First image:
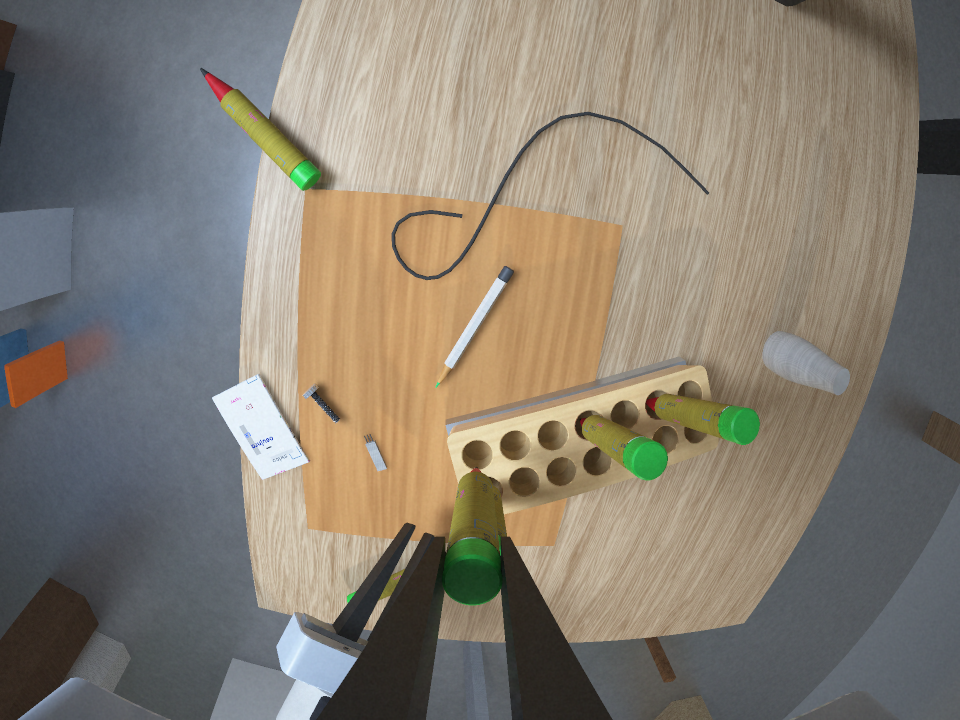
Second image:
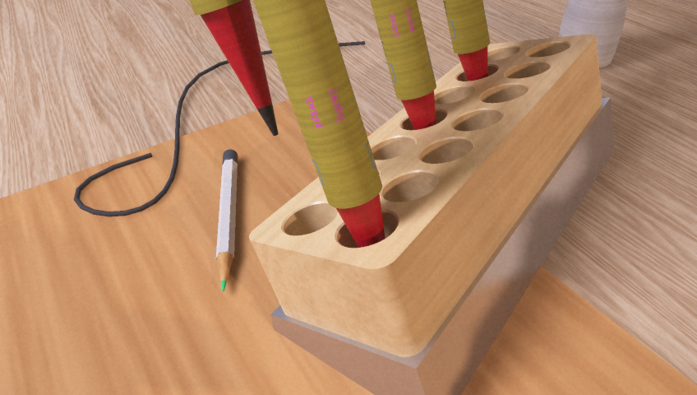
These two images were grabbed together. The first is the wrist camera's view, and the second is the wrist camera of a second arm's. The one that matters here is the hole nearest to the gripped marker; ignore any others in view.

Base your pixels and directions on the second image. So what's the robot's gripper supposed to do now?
It's lined up and straight, so push it straight in.
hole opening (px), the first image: (477, 455)
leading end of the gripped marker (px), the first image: (476, 468)
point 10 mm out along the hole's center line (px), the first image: (477, 458)
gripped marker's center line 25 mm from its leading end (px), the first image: (475, 478)
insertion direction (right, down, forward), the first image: [0.00, 0.00, 1.00]
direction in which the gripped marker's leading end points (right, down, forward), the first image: [0.00, 0.00, 1.00]
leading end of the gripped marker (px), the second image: (275, 134)
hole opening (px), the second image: (309, 217)
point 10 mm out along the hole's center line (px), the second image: (301, 195)
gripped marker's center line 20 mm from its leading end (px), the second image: (254, 80)
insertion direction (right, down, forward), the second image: [0.29, 0.84, 0.46]
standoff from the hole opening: 35.4 mm
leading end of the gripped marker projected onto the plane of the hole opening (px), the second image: (309, 218)
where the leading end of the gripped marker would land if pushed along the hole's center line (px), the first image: (476, 456)
